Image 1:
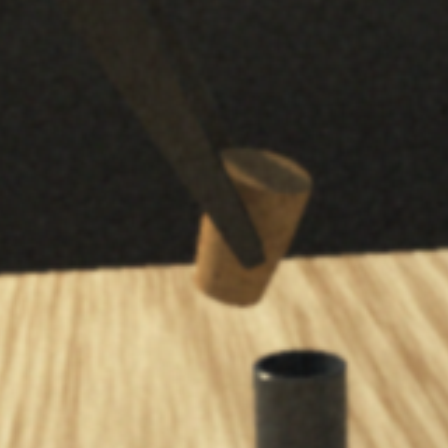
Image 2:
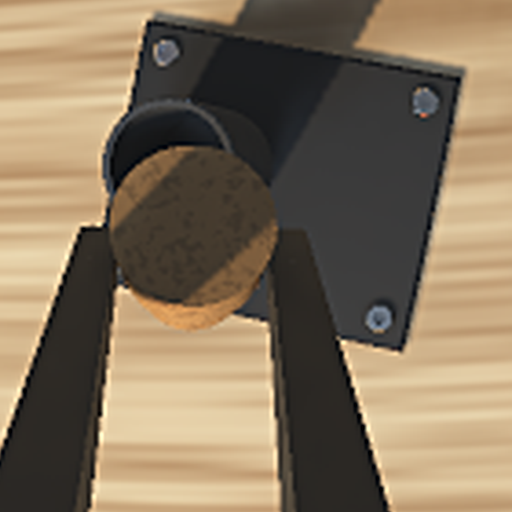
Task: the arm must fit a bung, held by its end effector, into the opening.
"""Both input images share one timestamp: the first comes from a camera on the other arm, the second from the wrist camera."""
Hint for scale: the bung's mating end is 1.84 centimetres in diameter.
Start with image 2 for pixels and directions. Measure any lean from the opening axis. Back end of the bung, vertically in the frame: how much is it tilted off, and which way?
17°, up
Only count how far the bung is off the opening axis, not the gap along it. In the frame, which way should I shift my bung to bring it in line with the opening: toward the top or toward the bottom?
top
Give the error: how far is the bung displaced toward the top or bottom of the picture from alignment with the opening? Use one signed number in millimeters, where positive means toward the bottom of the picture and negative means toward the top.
+15.5 mm
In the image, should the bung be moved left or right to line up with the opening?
Left
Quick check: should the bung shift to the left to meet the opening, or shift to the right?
It should shift to the left.
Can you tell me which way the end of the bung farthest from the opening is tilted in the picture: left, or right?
Right
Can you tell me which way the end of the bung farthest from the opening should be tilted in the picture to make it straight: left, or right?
Left
